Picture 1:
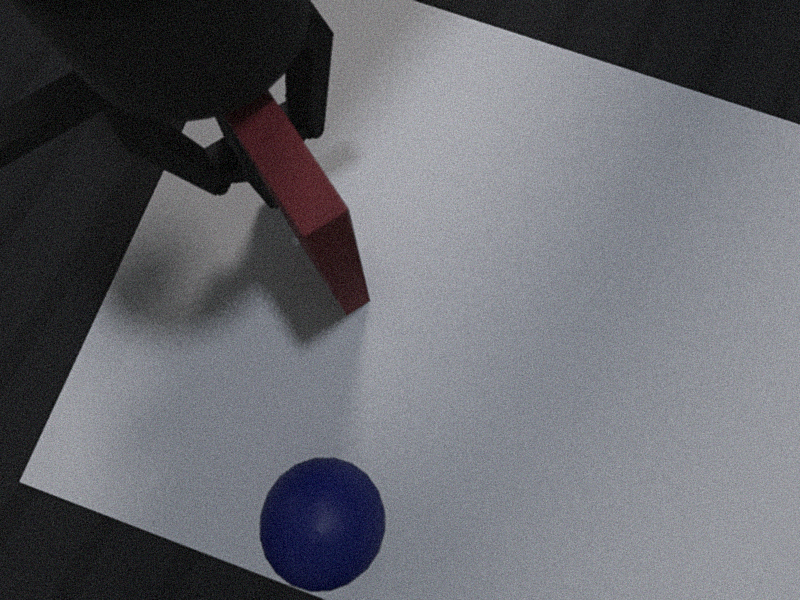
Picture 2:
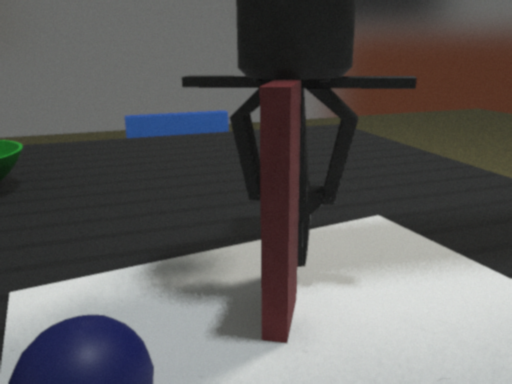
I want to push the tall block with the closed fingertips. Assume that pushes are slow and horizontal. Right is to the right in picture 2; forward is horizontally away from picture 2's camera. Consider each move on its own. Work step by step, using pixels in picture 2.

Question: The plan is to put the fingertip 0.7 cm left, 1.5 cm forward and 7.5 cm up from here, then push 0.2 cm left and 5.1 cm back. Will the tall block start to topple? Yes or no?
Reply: Center of mass: (281, 211)
Path: (280, 136) to (281, 156)
The push is 8.7 cm up, and the edge of the base is 2.1 cm past the center of mass.
Tipping takes table friction over about 0.2, and most tables have more.
Answer: Yes

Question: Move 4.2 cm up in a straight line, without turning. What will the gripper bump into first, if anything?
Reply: Path of the gripper's tip: (291, 260) to (292, 195)
Height above the table: 1.2 cm to 5.5 cm
Nothing is in the way.
Answer: Nothing
